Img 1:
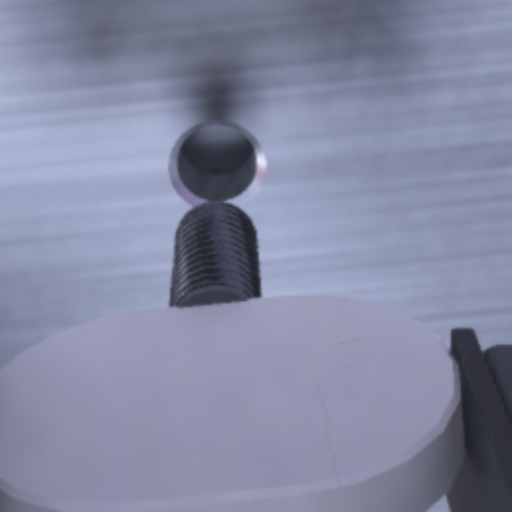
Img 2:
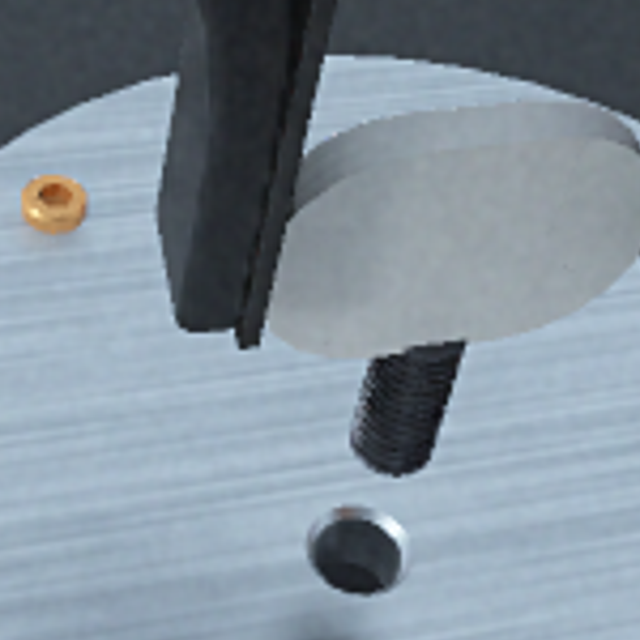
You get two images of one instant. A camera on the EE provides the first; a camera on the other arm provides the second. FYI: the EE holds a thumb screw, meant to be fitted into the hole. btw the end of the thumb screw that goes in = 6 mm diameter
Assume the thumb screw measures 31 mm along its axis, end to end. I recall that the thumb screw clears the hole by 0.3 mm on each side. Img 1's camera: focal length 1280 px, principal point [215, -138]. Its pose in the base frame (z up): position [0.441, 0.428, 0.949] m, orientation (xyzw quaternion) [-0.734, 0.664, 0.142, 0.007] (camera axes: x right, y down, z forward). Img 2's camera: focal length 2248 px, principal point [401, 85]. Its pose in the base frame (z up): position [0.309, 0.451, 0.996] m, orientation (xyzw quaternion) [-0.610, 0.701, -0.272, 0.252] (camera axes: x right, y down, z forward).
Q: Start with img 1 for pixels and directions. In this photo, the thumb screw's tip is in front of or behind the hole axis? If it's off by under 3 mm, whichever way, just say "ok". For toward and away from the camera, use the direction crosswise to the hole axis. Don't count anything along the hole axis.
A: ok
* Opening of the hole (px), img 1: [217, 166]
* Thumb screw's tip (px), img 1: [216, 237]
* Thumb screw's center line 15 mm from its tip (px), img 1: [215, 351]
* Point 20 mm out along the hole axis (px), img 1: [217, 287]
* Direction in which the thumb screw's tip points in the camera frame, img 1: [0.00, -0.16, 0.99]
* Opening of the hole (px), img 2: [359, 550]
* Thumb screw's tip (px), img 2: [390, 444]
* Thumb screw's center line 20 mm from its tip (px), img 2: [448, 247]
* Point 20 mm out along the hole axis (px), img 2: [412, 373]
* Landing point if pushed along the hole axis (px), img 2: [358, 551]
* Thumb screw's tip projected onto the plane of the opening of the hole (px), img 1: [216, 168]
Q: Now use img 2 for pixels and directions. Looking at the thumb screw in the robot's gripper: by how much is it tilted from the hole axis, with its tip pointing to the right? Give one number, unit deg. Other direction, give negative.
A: 0
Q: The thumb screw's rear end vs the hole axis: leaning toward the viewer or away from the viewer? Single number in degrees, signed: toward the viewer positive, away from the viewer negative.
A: 0
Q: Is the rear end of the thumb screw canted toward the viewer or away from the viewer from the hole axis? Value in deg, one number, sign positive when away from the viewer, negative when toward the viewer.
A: 0
